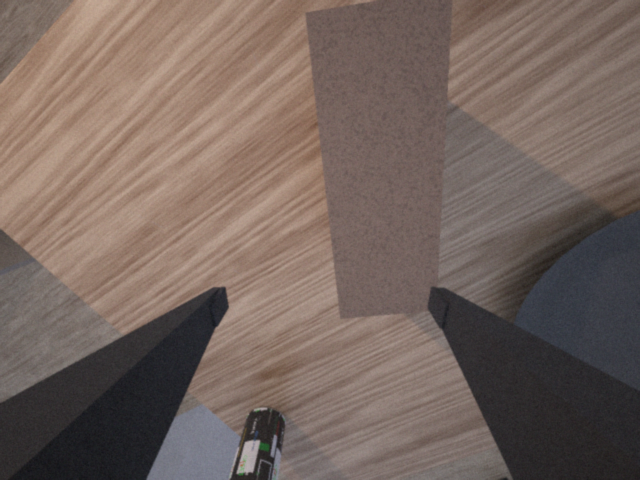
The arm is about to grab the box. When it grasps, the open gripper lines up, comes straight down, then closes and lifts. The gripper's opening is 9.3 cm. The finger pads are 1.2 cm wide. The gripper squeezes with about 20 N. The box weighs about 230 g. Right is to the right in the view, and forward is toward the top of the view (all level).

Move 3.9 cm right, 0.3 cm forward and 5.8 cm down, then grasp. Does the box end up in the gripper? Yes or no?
Yes
